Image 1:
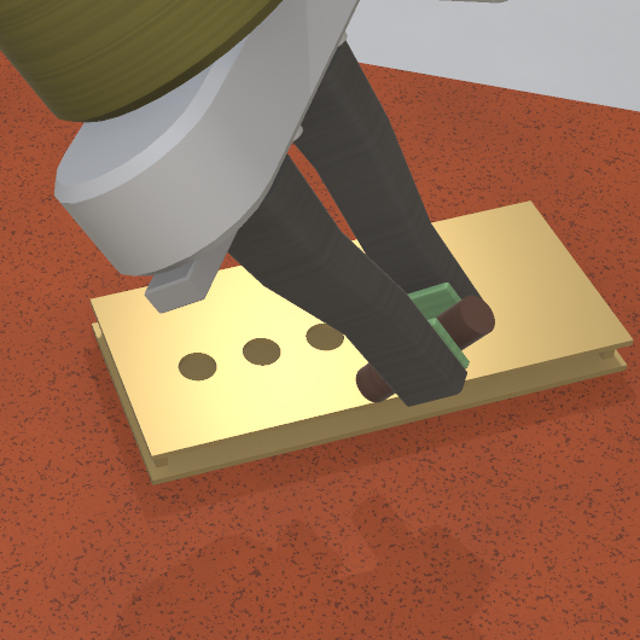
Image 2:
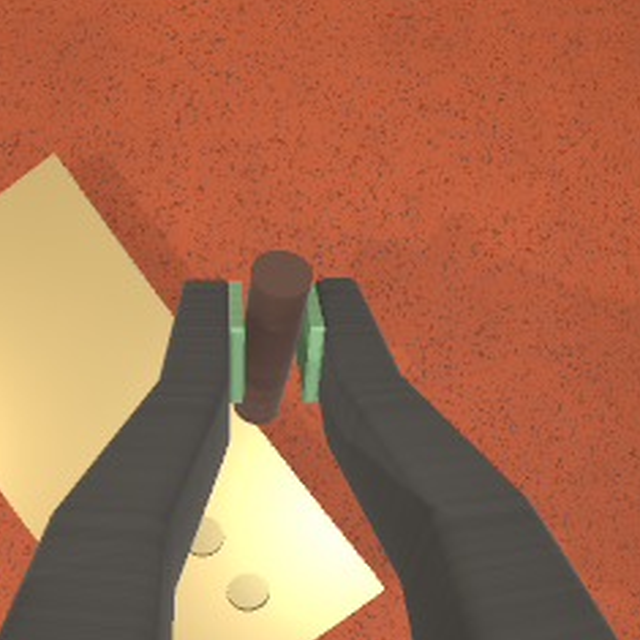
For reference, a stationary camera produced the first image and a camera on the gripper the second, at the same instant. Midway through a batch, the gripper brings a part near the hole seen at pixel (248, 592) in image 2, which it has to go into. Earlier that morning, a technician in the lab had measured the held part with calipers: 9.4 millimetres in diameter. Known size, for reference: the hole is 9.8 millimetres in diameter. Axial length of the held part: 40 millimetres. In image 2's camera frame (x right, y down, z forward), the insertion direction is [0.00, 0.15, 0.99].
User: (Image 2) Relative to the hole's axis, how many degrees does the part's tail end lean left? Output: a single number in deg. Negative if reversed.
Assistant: -3
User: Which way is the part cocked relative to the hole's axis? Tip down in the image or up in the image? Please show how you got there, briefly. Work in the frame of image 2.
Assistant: Tip at [256, 403]
30 mm back along its center line: [274, 313]
If it were straight, that would be at [267, 419]
The difference has a component of 105.8 px up in the image
At about 6.36 px/mm, that's 105.8 / 6.36 = 16.6 mm
Its tail end leans asin(16.6 / 30) = 34° that way, so its tip points down in the image
So: Down
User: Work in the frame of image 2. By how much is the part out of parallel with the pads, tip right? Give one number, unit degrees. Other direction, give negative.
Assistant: -3
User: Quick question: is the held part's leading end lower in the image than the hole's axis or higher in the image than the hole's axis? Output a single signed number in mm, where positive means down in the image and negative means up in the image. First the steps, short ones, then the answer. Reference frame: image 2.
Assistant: Tip at [256, 403], hole at [248, 592]
Gap along the axis ≈ 10.6 mm
Pushed straight in, it lands at [254, 400]
Its miss has a component of 193.6 px up in the image
Scale that way ≈ 4.35 px/mm
Offset = 193.6 / 4.35 = 44.5 mm
So: -44.5
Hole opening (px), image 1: [197, 366]
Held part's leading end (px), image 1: [372, 384]
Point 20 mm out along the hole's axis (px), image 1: [197, 310]
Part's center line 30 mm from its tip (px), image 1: [450, 333]
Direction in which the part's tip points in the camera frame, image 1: [-0.45, 0.47, 0.76]
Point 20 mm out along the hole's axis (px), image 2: [252, 628]
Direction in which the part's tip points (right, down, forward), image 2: [-0.05, 0.67, 0.74]
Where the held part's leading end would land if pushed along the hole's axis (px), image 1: [369, 414]
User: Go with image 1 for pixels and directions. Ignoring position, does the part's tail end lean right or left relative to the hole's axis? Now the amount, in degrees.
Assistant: Right, 32°
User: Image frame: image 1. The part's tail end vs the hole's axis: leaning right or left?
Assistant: Right
